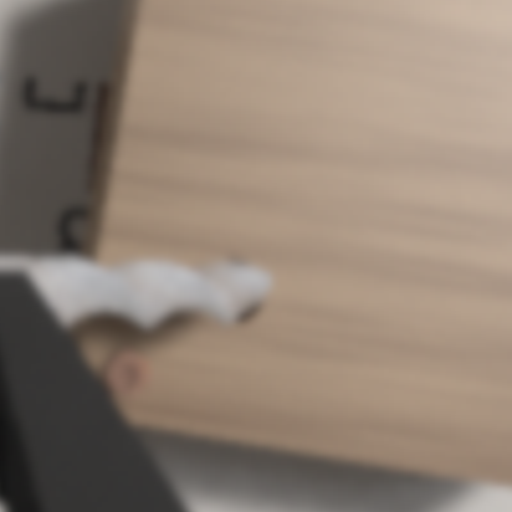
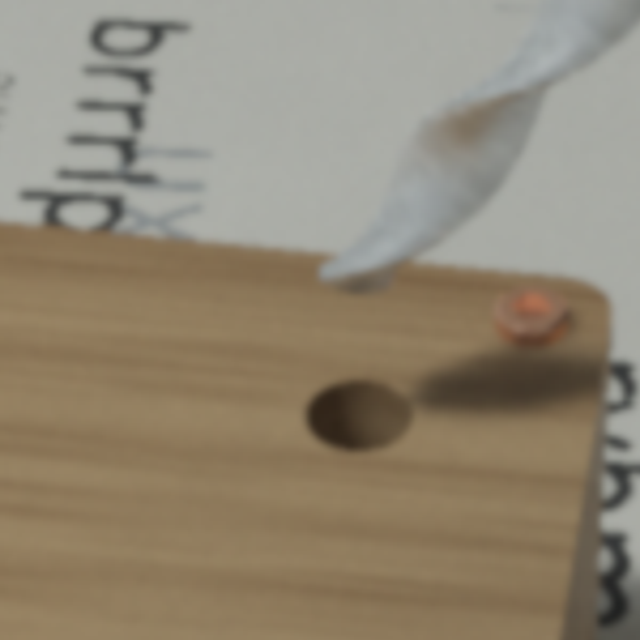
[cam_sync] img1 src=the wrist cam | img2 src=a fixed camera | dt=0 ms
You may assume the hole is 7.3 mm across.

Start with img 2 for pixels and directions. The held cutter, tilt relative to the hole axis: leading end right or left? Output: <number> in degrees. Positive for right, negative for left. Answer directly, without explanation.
-33
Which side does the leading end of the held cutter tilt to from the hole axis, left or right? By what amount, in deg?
Left, 33°
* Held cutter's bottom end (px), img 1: [247, 294]
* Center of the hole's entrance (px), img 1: [232, 291]
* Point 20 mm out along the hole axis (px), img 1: [256, 296]
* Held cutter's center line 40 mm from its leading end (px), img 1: [54, 295]
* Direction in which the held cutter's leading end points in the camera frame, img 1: [0.60, 0.00, 0.80]
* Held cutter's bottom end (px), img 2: [357, 276]
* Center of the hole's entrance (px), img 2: [358, 415]
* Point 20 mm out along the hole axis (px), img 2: [357, 180]
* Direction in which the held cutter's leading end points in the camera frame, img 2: [-0.56, 0.65, 0.51]
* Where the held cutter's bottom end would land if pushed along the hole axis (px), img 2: [358, 415]
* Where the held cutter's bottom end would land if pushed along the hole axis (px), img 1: [233, 291]
